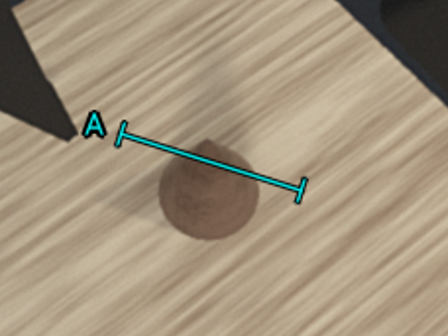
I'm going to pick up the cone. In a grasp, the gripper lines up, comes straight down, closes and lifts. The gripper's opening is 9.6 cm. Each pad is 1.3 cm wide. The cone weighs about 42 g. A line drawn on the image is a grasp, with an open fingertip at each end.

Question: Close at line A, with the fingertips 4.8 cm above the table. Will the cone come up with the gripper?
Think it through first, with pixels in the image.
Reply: Open fingertips: [121, 133] and [301, 190]
Way in: clear.
The fingers overlap it by 2.2 cm from their tips.
Width at the pads: 2.0 cm
Once gripped, the pads press on it about 20° from head-on.
Weight: about 42 g
Center of mass: [208, 180], 0.0 cm horizontally from the middle of where it's gripped
The pads can hold that.
Answer: Yes
